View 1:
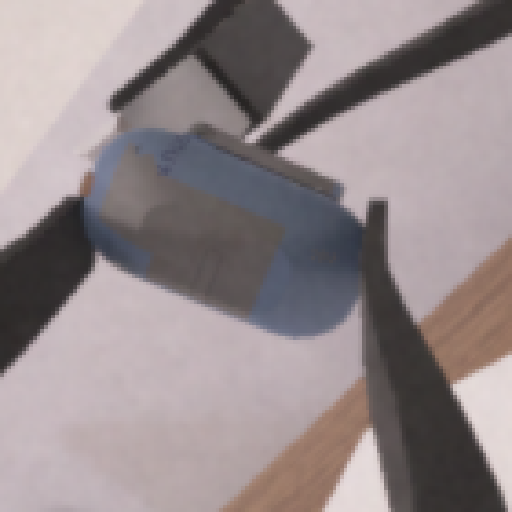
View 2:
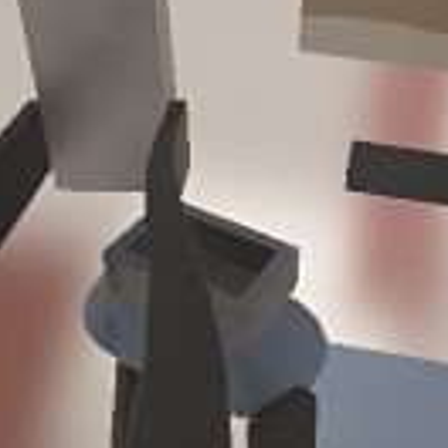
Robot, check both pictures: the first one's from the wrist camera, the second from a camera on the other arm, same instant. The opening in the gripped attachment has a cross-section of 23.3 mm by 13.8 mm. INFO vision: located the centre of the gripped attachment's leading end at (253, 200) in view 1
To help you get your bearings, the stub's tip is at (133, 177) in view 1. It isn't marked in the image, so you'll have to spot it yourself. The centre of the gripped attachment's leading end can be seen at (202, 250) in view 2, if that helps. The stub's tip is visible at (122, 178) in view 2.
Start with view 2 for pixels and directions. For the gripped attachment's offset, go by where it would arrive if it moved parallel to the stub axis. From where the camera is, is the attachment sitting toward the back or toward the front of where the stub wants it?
front
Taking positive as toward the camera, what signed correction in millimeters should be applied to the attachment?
-19.3 mm
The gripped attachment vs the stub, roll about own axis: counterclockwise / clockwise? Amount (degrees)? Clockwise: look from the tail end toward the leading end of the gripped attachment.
counterclockwise, 28.2°
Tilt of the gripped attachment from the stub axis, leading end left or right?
right
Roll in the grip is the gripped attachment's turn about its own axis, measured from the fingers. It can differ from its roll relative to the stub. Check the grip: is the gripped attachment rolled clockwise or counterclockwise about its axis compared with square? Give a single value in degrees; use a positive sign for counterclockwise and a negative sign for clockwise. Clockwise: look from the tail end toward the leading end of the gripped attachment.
-23.9
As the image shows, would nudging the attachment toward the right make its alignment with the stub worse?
Yes
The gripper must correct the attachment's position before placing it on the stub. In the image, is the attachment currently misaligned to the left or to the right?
To the right
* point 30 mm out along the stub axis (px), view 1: (75, 240)
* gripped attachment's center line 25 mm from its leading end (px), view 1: (220, 248)
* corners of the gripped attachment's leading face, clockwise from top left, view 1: (195, 118), (348, 185), (307, 277), (161, 215)
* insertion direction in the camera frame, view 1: [0.02, -0.40, 0.92]
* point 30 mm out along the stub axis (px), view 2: (138, 291)
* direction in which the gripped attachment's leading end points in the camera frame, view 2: [0.05, -0.83, -0.55]
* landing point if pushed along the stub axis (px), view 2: (200, 234)
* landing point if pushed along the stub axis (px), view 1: (257, 193)
